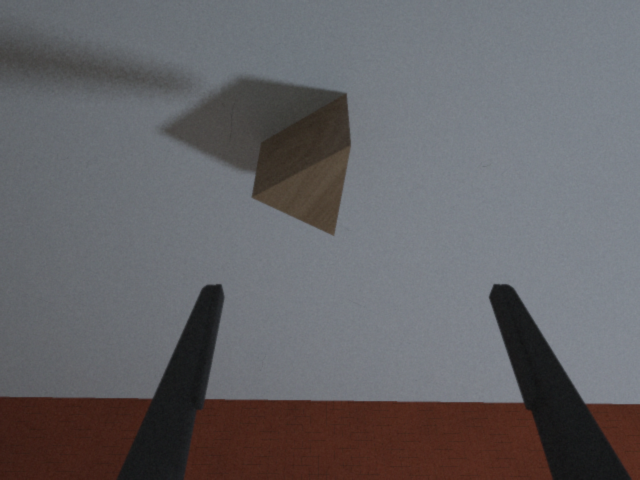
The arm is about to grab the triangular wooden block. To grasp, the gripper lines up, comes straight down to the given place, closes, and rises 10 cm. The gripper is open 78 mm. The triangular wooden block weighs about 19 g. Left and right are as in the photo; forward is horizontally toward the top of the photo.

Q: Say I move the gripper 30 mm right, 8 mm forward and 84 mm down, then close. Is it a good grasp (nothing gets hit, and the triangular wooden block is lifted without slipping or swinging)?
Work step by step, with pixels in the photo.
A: Open fingertips: (323, 119) and (513, 119)
Their height above the table: 11 mm
Way in: a finger hits the triangular wooden block at (319, 165).
Answer: No

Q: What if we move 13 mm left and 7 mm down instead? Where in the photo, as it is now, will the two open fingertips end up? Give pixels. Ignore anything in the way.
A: (183, 272) and (441, 272)

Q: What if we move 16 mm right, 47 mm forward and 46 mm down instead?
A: (278, 66) and (544, 65)

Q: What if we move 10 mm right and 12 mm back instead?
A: (262, 315) and (513, 315)

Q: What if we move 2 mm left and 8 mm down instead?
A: (219, 269) and (475, 269)

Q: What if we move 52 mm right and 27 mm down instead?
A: (390, 228) and (624, 228)

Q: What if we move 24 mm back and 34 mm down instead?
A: (246, 261) and (450, 260)

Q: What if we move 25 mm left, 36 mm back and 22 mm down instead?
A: (181, 306) and (386, 305)
